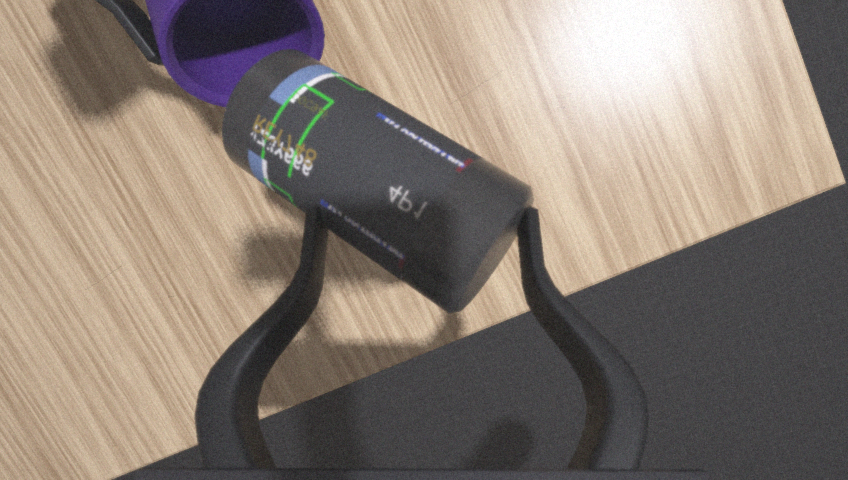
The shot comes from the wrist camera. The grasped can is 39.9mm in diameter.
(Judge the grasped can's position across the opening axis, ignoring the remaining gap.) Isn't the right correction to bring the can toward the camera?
Yes
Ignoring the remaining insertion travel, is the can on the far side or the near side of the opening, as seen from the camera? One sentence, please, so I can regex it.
It is on the far side.
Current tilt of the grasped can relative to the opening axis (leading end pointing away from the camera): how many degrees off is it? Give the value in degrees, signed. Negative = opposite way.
0
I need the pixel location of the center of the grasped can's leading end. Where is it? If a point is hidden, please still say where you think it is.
(270, 109)
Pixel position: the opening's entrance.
(248, 49)
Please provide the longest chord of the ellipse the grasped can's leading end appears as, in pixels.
117
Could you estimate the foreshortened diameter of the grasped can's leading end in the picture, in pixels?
76
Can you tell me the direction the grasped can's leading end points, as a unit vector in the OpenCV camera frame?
[-0.81, -0.54, 0.25]
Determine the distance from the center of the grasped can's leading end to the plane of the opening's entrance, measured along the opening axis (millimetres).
19.6
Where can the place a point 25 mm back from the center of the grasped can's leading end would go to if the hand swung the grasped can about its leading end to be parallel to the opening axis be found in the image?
(294, 171)
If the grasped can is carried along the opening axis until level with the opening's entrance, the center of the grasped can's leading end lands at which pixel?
(253, 66)
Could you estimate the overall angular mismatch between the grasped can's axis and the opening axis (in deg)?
30
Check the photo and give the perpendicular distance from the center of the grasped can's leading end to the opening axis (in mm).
7.0
